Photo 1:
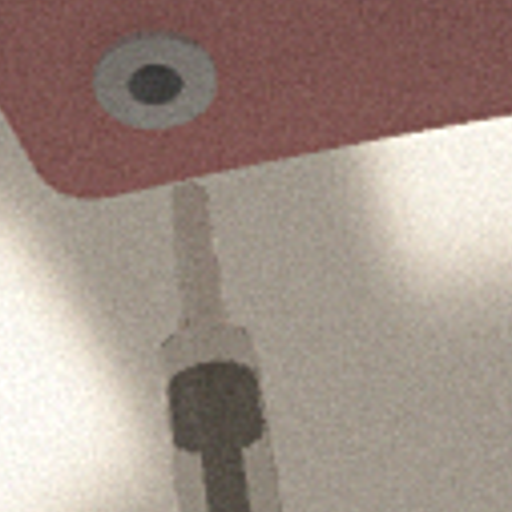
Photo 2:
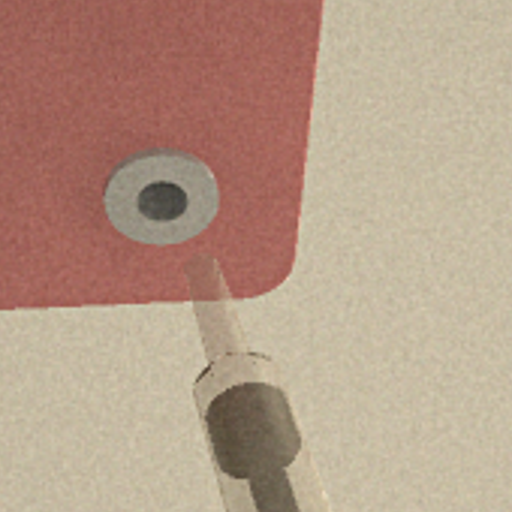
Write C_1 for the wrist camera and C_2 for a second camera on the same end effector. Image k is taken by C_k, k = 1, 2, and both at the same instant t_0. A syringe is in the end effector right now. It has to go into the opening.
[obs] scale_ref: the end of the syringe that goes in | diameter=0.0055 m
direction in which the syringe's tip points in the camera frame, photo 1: [-0.15, -0.89, 0.42]
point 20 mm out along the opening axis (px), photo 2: x=177, y=301
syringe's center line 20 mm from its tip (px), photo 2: x=234, y=373
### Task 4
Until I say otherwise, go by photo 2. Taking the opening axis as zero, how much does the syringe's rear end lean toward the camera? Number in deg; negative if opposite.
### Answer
3
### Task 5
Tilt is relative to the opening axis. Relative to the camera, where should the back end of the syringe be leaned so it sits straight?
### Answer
Away from the camera
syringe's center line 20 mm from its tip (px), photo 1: x=205, y=333
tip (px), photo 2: x=201, y=266
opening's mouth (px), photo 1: x=155, y=85
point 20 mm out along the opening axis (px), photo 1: x=154, y=198
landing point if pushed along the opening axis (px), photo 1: x=185, y=97
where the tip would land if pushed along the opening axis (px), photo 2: x=186, y=183
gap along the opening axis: 17 mm
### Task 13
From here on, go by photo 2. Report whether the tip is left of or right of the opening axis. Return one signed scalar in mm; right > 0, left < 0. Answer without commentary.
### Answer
4
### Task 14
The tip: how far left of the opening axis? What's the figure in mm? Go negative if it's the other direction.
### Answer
-4
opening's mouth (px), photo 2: x=162, y=201
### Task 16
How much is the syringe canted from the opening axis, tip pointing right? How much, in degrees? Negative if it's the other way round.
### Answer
-5
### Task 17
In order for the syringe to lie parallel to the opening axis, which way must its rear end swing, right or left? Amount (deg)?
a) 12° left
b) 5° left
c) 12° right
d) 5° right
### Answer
b
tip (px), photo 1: x=187, y=193
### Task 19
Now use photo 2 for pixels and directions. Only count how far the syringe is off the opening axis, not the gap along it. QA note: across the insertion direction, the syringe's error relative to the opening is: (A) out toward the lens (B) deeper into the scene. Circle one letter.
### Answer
A
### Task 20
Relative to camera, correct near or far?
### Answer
Far
